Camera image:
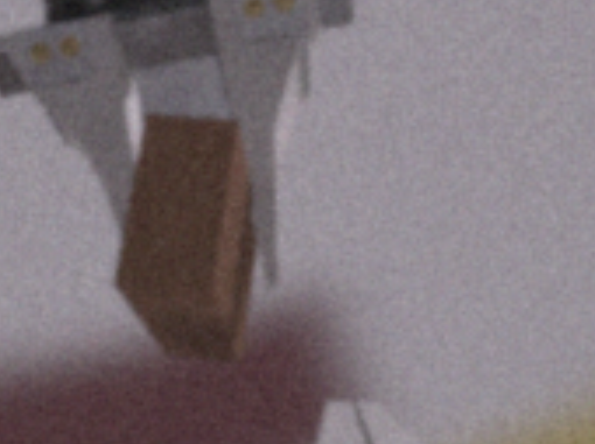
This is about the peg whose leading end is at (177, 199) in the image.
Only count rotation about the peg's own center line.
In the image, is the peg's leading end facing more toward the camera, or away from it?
Toward
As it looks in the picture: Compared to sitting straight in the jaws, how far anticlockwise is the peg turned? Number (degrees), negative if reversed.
-18
